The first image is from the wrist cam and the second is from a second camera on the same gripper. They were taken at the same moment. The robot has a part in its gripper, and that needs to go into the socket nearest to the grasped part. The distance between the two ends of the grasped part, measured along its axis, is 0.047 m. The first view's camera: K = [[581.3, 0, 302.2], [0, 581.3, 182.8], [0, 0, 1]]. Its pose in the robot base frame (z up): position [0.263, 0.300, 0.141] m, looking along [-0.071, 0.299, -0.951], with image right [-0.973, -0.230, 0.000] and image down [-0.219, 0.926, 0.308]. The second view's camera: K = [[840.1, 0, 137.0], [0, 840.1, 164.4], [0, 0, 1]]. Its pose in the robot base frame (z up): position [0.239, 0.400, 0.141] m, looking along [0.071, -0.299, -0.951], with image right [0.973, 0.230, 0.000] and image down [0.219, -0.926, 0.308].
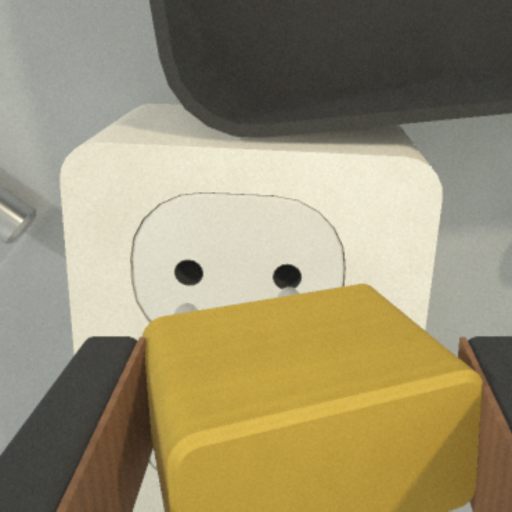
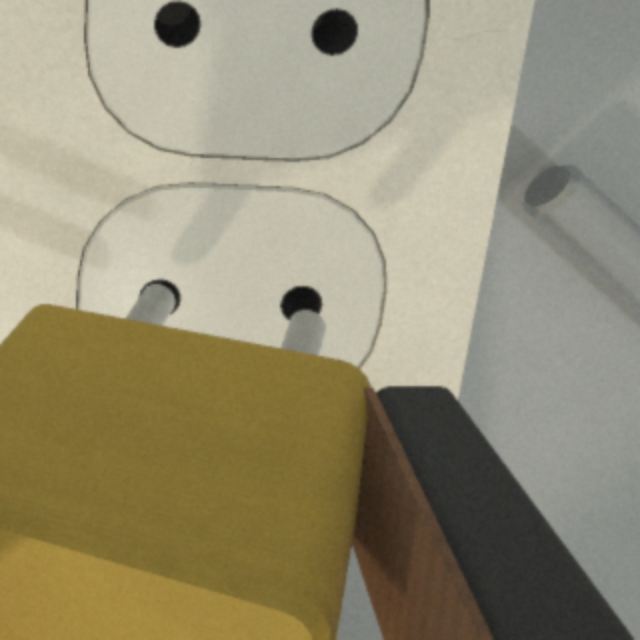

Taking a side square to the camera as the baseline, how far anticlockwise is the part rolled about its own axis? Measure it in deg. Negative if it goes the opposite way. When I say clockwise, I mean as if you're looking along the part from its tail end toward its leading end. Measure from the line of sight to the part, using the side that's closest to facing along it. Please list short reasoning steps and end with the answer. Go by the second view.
Across its leading end, its midline runs from x=144, y=294 to x=325, y=326
Square to the camera, that would run from x=149, y=268 to x=318, y=352
So it's rolled about 20° anticlockwise
=> 20

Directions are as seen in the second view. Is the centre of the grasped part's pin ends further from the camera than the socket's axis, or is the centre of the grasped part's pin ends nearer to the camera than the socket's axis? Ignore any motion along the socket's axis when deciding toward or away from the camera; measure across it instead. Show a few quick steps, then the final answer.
The second view: leading end at x=232, y=310, socket at x=230, y=301
The first view: leading end at x=238, y=305, socket at x=238, y=275
Let g be the gap along the axis, d the offset away from the second view's camera, and s the offset to the right in the second view
s ≈ -0.1 mm
In the second view it looks 1.1 mm out along the axis: 0.47 g + 0.88 d = 1.1
In the first view it looks 5.3 mm out along the axis: 0.46 g - 0.79 d + 0.4 s = 5.3
Solving: g = 7.2 mm, d = -2.6 mm
=> Nearer

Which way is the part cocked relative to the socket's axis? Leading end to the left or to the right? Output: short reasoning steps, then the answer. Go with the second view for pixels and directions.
Leading end at x=232, y=310
30 mm back along its center line: x=153, y=474
If it were straight, that would be at x=267, y=465
The difference has a component of 114.4 px to the left
At about 10.79 px/mm, that's 114.4 / 10.79 = 10.6 mm
Its tail end leans asin(10.6 / 30) = 21° that way, so its leading end points to the right
=> Right

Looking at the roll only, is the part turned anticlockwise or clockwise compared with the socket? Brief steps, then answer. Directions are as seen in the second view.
Across its leading end, its midline runs from x=144, y=294 to x=325, y=326
Matched to the socket, that would run from x=144, y=290 to x=325, y=330
So it's rolled about 3° anticlockwise
=> Anticlockwise

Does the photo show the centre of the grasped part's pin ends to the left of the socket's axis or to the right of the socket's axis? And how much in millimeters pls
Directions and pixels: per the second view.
Left, 0.1 mm

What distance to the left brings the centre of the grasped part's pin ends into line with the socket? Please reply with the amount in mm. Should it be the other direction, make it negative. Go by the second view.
-0.1

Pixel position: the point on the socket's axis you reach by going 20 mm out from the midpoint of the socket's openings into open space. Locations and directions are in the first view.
x=224, y=332

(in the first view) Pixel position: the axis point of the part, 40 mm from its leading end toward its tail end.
x=318, y=438

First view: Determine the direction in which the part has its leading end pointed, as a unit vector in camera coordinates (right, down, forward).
[-0.34, -0.21, 0.92]

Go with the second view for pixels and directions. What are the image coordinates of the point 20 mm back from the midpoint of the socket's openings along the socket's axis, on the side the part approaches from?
x=249, y=384

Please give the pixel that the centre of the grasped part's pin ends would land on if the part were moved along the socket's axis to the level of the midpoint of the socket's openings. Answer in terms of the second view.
x=226, y=284

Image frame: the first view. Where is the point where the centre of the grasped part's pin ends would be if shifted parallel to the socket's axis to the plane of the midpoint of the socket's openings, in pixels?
x=241, y=286

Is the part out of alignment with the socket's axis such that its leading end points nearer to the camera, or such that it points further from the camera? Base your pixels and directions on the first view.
Further

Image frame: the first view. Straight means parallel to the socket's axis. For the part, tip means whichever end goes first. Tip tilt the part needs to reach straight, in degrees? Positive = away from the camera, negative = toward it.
-10°
